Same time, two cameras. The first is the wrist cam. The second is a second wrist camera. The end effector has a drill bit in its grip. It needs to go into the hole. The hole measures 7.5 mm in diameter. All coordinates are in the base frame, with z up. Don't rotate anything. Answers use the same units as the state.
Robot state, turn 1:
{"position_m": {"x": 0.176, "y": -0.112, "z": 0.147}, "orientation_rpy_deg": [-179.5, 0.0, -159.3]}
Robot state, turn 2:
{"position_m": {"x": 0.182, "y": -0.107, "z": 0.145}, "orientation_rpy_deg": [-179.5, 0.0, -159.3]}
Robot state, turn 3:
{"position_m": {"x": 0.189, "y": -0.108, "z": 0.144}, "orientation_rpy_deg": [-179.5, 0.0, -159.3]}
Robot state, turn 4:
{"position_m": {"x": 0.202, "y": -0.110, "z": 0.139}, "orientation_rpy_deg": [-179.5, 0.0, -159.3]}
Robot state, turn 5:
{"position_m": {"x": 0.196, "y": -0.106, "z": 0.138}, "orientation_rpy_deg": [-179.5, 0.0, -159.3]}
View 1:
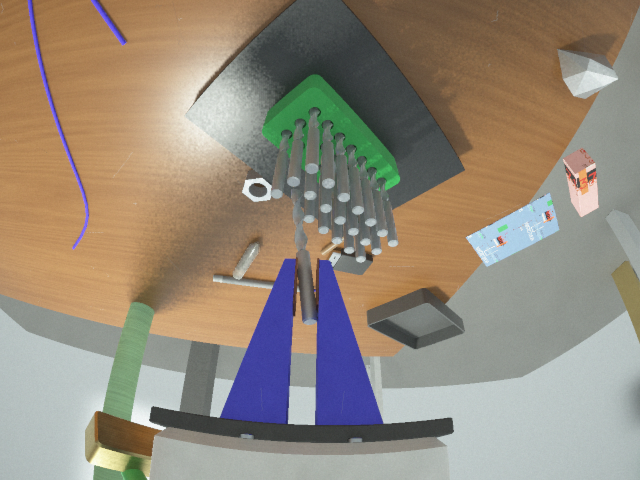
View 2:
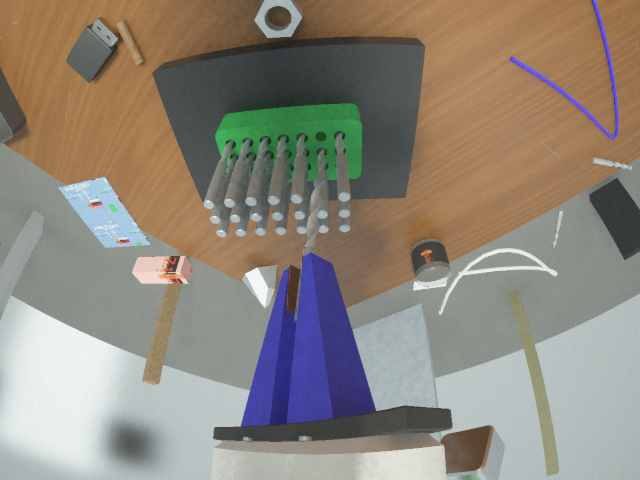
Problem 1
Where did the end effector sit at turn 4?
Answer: {"x": 0.202, "y": -0.110, "z": 0.139}
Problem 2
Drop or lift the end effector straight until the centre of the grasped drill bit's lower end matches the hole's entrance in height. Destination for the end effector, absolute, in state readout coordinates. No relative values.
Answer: {"x": 0.196, "y": -0.106, "z": 0.093}
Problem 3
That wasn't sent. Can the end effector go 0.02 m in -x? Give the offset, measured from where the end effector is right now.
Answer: {"x": -0.020, "y": 0.000, "z": 0.000}
